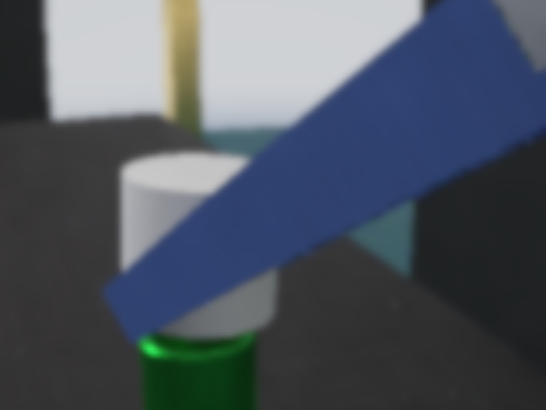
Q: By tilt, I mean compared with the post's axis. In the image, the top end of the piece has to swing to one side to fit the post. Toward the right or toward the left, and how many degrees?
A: Toward the left, 3°
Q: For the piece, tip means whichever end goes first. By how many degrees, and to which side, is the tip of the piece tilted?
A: 3° to the left
